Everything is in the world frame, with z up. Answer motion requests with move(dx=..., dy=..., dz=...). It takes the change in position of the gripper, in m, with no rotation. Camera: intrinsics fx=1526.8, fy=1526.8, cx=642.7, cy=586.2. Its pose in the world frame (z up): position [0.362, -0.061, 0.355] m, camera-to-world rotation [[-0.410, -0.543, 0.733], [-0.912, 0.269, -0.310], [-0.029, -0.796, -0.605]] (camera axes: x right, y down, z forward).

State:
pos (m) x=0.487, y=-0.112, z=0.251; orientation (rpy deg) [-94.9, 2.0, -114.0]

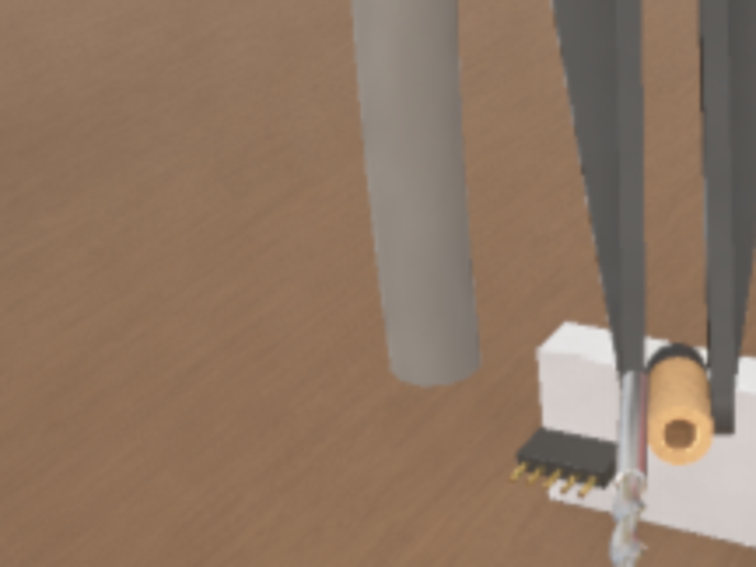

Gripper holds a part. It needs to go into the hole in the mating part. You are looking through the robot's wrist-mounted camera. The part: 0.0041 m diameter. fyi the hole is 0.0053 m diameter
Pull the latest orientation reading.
[-94.9, 2.0, -114.0]

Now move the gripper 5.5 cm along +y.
move(dx=0.000, dy=0.055, dz=0.000)

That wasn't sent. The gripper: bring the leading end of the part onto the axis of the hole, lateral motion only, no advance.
move(dx=-0.004, dy=-0.005, dz=-0.014)
